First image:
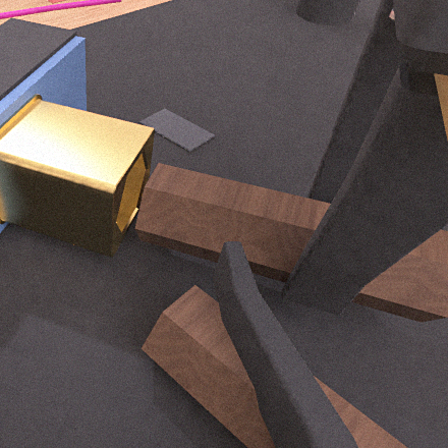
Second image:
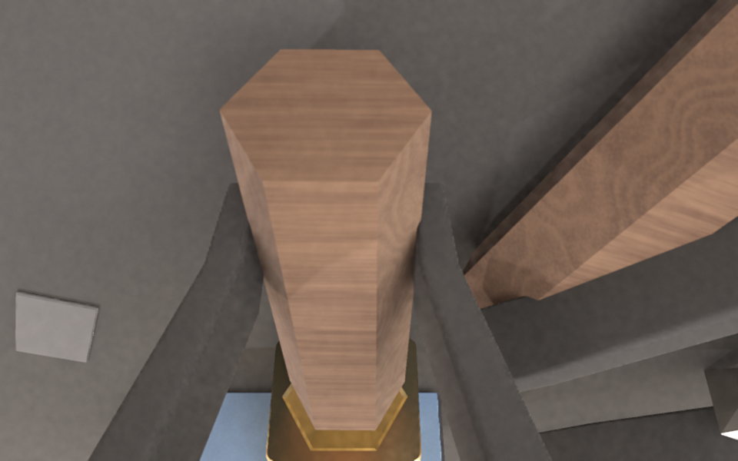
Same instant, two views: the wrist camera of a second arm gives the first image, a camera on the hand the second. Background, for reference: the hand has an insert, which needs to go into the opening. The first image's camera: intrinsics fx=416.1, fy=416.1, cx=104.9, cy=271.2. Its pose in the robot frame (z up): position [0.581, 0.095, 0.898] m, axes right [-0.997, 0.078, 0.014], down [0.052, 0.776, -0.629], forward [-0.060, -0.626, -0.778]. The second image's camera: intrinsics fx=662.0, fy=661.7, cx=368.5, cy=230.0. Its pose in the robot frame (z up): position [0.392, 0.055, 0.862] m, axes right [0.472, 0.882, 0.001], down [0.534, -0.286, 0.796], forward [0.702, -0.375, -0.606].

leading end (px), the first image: (149, 203)
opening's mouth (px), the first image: (133, 194)
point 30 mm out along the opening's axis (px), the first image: (201, 214)
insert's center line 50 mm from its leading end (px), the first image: (269, 234)
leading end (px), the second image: (347, 380)
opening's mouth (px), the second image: (344, 396)
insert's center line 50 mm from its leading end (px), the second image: (340, 297)
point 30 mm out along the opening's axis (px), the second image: (341, 351)
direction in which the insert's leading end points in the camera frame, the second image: [0.00, 0.58, 0.82]
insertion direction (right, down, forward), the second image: [0.00, 0.61, 0.80]
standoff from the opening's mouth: 7.7 mm
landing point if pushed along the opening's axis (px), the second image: (347, 391)
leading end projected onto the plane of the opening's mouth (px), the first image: (132, 198)
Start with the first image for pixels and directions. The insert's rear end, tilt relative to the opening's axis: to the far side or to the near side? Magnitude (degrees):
near side, 1 degree
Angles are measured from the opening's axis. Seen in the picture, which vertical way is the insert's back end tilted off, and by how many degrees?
Up, 2°
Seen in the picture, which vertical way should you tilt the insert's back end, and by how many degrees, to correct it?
Down, 2°
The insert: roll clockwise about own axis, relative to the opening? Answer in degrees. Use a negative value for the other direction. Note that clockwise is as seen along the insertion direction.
+1
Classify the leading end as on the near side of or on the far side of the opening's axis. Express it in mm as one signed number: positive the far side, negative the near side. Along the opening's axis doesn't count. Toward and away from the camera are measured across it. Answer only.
+0.4
